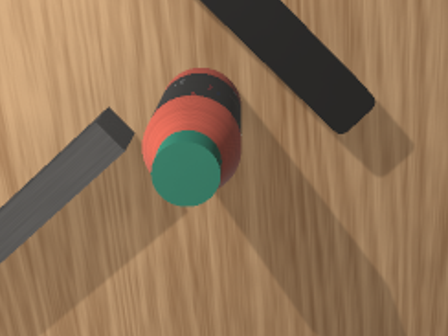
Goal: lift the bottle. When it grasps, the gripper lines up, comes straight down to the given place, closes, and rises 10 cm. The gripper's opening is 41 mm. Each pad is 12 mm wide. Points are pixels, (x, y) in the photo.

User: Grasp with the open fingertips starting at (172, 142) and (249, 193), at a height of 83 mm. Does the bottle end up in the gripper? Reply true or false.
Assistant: false
